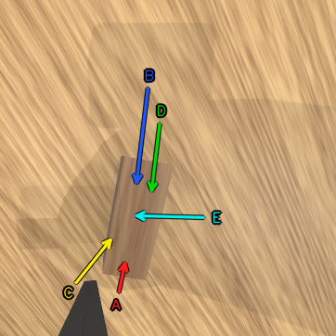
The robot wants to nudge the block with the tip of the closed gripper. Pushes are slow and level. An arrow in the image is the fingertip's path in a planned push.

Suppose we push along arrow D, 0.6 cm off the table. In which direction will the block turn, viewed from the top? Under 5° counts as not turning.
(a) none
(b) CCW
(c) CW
c
